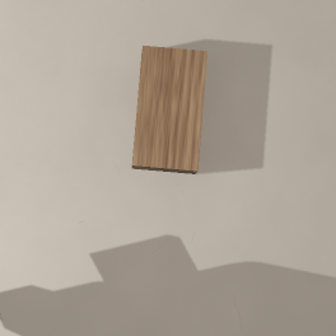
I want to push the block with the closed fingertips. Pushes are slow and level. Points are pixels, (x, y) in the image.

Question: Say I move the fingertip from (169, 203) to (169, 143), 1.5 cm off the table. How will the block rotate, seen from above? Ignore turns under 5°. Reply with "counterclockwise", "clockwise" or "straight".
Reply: straight
